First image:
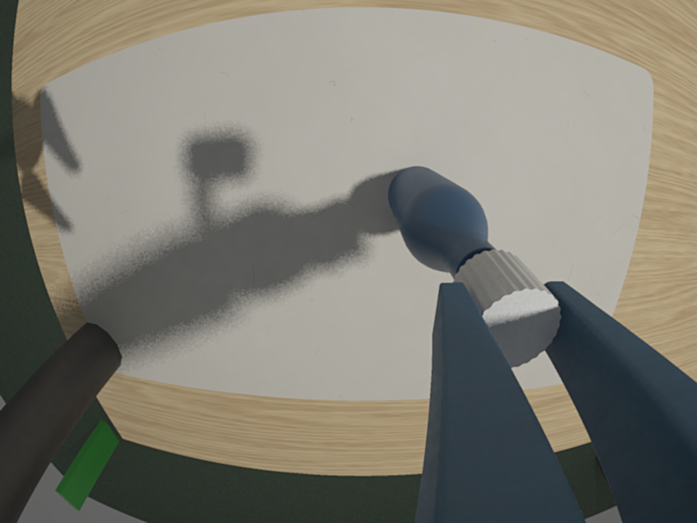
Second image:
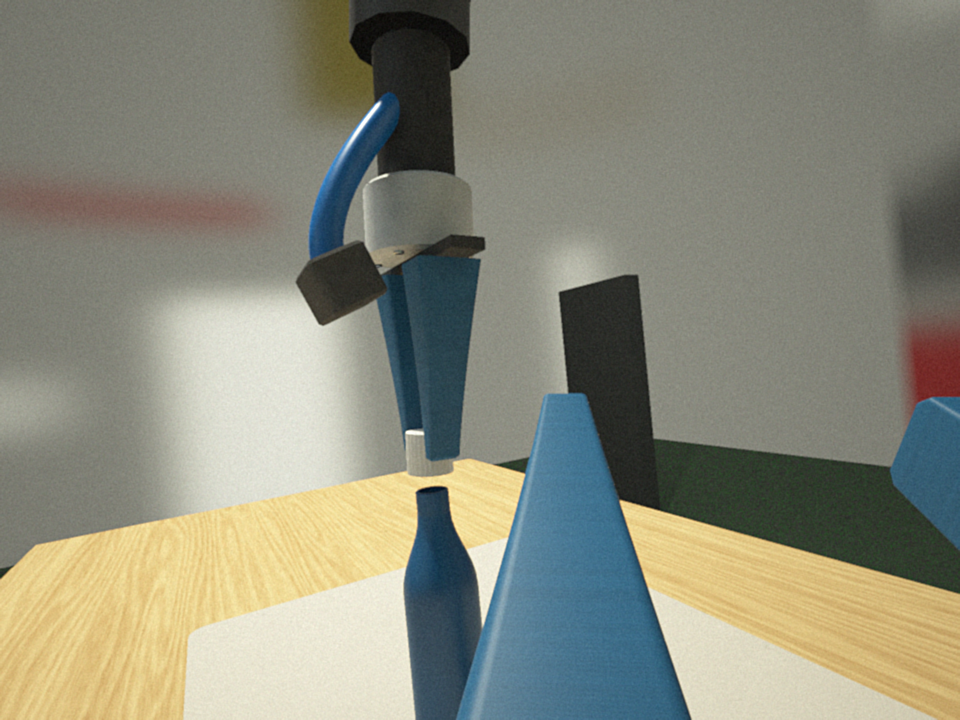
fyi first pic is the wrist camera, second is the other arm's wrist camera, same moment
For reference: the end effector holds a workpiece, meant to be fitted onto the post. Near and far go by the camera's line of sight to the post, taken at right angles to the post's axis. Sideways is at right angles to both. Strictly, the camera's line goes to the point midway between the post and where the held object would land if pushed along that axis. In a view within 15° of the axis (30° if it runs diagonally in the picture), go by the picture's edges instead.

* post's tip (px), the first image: [482, 273]
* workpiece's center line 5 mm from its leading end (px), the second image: [430, 462]
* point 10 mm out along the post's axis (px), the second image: [430, 470]
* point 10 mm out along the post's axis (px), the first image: [493, 288]
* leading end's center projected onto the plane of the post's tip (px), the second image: [432, 490]
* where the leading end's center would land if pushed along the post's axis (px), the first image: [479, 273]
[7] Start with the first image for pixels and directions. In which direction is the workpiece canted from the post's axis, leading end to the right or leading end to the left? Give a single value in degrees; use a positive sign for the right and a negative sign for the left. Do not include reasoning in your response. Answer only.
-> 2.2
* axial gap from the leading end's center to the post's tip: 9 mm
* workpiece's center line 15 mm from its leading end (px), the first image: [508, 317]
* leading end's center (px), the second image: [430, 472]
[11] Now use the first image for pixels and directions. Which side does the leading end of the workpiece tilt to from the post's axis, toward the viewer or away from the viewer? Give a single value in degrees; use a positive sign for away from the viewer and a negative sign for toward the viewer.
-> -1.2
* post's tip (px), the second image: [431, 489]
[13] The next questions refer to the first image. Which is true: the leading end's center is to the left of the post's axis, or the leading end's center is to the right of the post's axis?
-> left
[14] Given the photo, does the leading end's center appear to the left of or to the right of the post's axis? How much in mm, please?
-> left, 1 mm
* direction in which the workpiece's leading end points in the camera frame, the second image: [0.05, 1.00, 0.00]
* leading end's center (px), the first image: [489, 287]
